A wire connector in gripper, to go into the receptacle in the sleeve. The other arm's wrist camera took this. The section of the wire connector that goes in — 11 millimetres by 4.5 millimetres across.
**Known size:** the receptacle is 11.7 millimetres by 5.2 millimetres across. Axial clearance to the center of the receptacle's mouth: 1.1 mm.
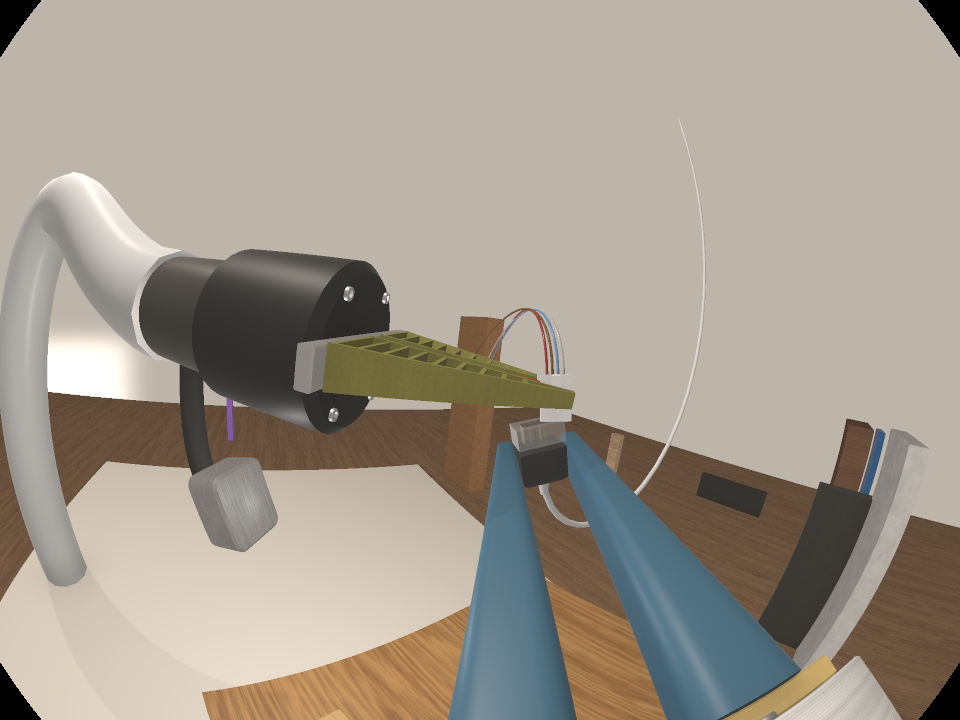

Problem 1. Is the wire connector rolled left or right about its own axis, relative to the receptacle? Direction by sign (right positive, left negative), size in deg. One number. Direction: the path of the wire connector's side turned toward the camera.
-15
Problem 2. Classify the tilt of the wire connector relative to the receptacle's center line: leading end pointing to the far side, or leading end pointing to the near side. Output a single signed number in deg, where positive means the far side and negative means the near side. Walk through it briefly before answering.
If it were straight, the wire connector would be seen about 73° from end-on
It's seen about 82° from end-on
Its back end leans 82 - 73 = 9° to the far side, so its leading end points to the near side
Final answer: -9
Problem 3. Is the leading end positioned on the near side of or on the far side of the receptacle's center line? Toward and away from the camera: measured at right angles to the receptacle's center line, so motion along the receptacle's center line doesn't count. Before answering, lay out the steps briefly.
Leading end at (555, 421), receptacle at (536, 422)
Gap along the axis ≈ 1.1 mm
Pushed straight in, it lands at (555, 424)
Its miss has a component of 3.9 px to the near side
Scale that way ≈ 0.82 px/mm
Offset = 3.9 / 0.82 = 4.8 mm
Final answer: near side
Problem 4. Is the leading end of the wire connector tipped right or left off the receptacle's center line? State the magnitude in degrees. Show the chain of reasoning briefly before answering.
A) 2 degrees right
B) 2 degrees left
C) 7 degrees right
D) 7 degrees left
Leading end at (555, 421)
10 mm back along its center line: (555, 393)
If it were straight, that would be at (552, 394)
The difference has a component of 3.5 px right
At about 2.81 px/mm, that's 3.5 / 2.81 = 1.2 mm
Its back end leans asin(1.2 / 10) = 7° that way, so its leading end points left
Final answer: D
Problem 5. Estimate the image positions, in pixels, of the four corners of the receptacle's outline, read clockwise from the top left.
(519, 424), (548, 417), (553, 421), (523, 427)
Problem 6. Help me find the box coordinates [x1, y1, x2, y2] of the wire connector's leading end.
[539, 420, 571, 422]
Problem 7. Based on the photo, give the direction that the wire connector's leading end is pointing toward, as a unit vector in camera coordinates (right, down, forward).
[0.01, 1.00, -0.04]
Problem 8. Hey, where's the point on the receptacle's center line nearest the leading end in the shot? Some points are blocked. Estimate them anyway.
(535, 419)
